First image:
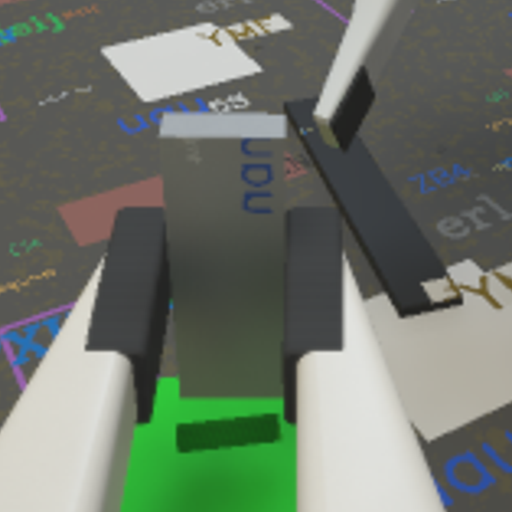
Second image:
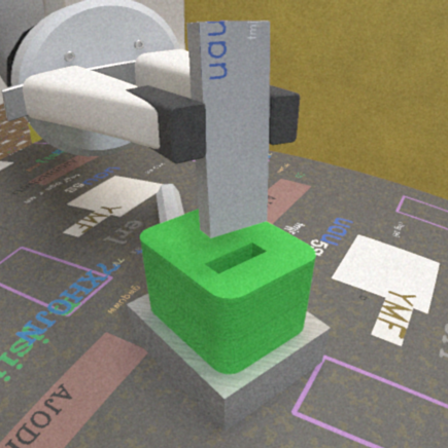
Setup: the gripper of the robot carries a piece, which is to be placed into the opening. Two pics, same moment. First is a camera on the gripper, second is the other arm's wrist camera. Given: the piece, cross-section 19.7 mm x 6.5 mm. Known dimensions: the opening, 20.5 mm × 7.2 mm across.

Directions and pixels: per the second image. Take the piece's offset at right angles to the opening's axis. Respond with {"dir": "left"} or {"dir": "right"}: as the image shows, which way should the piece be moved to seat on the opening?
{"dir": "right"}
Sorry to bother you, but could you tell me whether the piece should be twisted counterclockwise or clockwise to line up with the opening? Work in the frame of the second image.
Counterclockwise
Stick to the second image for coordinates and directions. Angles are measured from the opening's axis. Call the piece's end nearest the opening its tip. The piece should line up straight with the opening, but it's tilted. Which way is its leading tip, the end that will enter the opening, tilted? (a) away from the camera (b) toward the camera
b
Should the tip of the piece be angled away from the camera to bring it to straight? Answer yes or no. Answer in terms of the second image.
yes
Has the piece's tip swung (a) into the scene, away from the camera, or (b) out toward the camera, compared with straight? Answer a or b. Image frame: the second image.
b
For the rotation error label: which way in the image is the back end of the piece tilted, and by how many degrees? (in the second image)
Left, 2.0°
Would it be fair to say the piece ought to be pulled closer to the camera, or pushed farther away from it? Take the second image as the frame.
pushed
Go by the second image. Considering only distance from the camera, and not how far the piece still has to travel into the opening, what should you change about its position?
Move it farther from the camera
